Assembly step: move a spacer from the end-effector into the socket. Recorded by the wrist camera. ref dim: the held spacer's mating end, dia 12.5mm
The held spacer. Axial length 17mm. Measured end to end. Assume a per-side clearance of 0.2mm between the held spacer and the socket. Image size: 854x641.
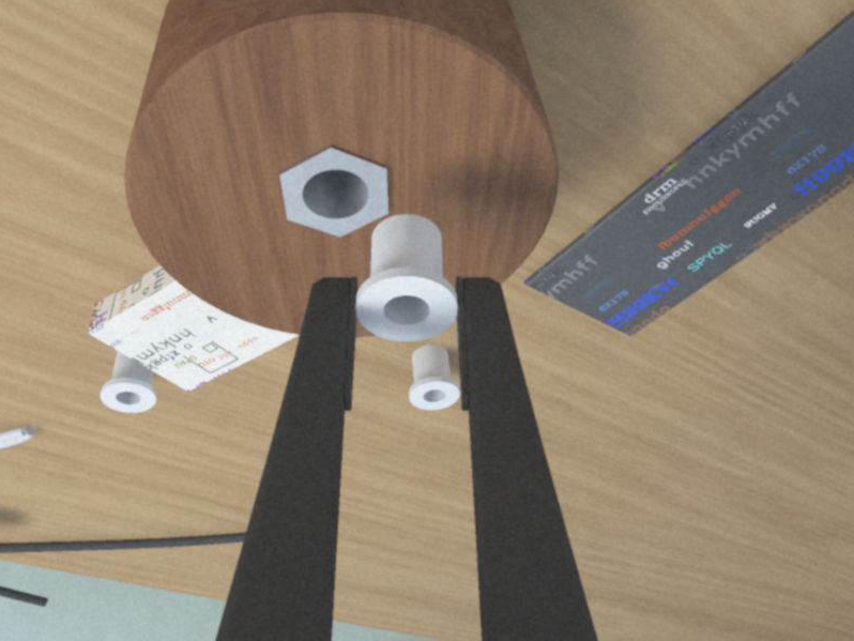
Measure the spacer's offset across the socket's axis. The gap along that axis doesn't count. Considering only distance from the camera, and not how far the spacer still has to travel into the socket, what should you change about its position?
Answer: Move it farther from the camera
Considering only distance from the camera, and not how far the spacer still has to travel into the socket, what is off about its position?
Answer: It is too close to the camera
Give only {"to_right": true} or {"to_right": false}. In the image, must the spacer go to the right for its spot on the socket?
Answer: {"to_right": false}
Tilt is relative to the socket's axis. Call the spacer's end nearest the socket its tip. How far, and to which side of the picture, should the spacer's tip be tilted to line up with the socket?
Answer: 4° to the left
